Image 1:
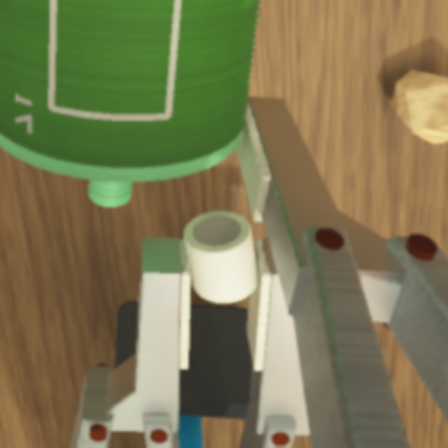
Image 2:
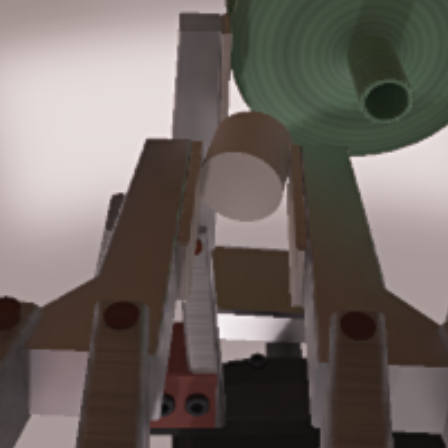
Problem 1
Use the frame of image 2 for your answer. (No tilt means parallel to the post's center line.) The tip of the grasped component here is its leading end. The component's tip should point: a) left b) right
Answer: a

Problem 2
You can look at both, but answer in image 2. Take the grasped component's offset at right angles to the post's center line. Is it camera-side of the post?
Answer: No.

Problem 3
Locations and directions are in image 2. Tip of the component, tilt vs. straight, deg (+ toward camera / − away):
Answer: -3°

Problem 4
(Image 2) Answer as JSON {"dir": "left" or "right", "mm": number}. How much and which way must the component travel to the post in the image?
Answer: {"dir": "right", "mm": 26.2}

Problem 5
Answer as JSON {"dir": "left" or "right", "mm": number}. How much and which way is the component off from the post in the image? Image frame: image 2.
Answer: {"dir": "left", "mm": 26.2}
